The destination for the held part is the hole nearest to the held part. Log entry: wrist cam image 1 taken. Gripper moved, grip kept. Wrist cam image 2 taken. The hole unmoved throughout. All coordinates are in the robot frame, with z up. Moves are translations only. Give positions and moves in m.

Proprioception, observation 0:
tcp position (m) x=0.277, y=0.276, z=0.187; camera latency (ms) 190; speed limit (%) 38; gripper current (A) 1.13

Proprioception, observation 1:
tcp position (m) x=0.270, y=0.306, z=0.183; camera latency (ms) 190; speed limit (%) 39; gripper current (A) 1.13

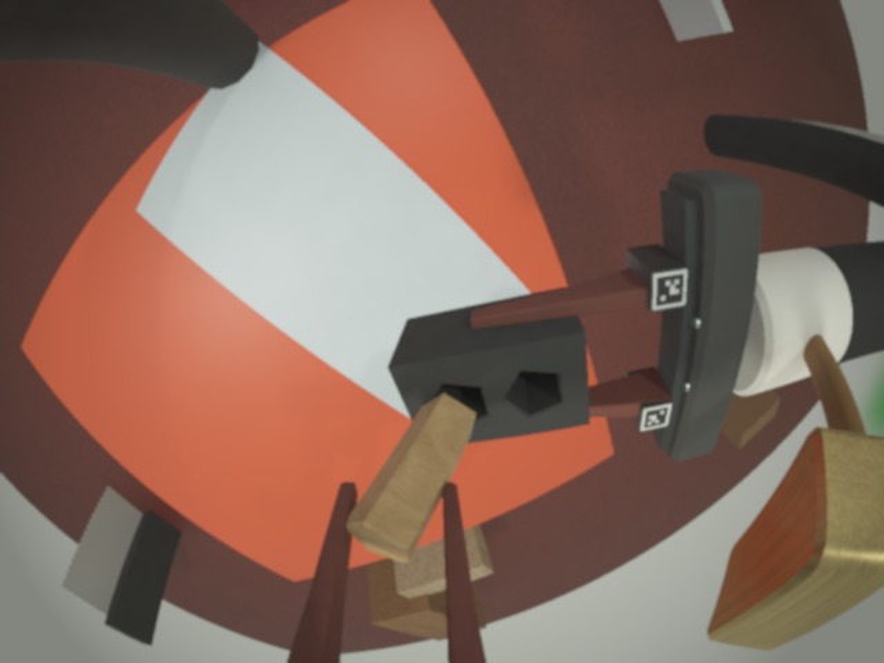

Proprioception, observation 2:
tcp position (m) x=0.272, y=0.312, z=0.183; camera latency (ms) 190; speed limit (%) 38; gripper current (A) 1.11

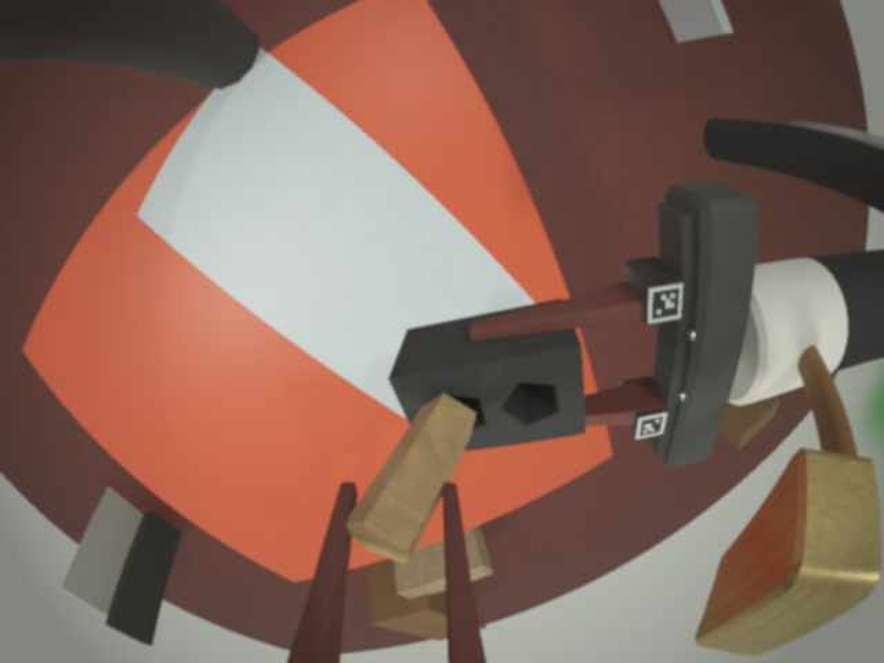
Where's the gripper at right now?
x=0.272, y=0.312, z=0.183
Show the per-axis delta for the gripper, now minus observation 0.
x=-0.005, y=0.036, z=-0.004
